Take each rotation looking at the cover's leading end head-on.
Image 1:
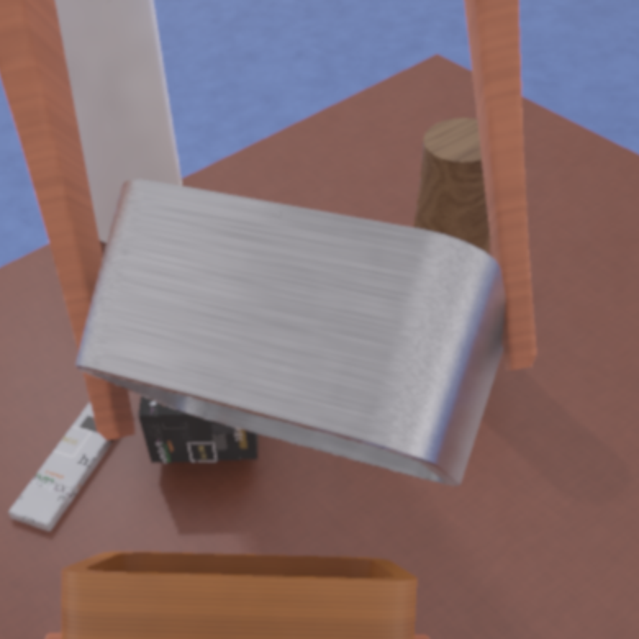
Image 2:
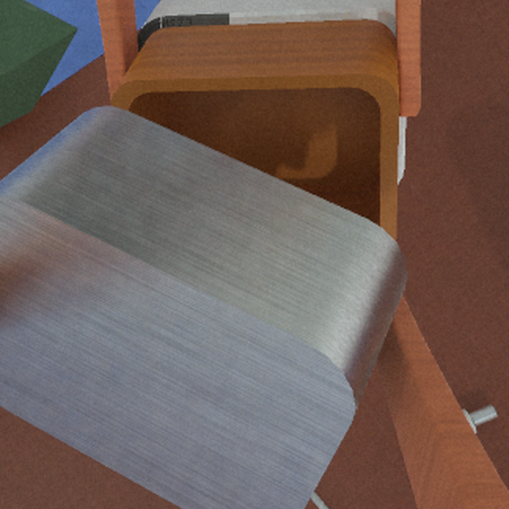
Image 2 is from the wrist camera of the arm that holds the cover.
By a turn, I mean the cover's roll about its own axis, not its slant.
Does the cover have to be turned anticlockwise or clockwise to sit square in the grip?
clockwise
